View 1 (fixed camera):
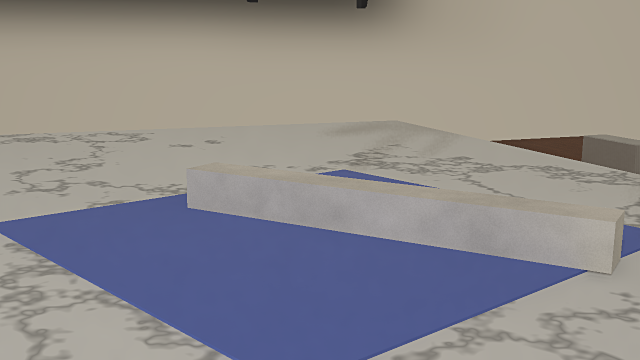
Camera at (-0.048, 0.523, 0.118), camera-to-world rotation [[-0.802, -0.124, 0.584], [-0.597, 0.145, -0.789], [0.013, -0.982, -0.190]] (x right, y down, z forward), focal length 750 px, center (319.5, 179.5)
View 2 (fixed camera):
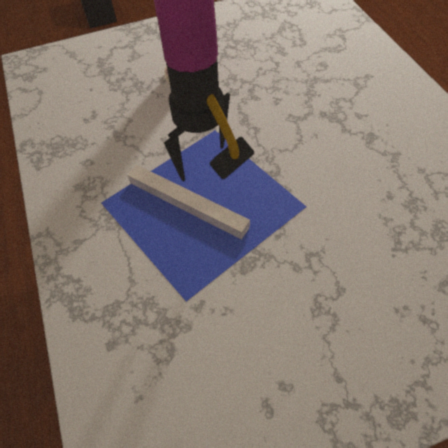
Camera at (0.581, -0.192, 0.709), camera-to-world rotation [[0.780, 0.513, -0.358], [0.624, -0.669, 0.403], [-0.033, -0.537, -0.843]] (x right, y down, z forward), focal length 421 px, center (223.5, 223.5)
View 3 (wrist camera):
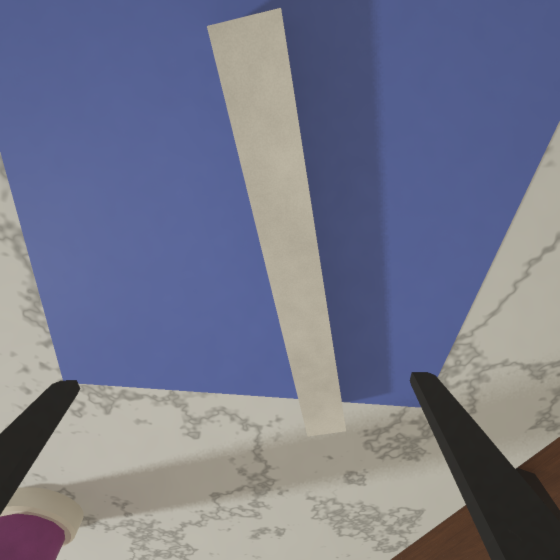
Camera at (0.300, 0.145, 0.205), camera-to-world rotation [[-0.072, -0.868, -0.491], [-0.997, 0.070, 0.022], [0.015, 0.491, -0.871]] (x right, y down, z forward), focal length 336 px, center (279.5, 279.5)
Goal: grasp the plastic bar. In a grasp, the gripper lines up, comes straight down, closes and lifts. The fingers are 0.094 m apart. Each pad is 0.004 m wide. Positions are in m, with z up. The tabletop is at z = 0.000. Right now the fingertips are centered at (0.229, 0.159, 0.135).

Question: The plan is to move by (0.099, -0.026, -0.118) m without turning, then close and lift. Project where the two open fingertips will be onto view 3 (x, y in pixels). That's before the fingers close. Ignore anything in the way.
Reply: (188, 16) and (401, 12)

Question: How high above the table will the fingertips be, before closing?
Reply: 0.018 m

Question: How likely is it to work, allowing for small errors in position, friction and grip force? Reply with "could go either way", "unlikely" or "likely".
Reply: could go either way

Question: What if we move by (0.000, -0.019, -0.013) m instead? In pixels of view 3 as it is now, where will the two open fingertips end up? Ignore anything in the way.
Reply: (160, 349) and (457, 342)

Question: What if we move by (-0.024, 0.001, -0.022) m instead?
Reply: (129, 385) and (380, 379)

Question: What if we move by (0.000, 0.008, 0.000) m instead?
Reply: (50, 386) and (381, 378)
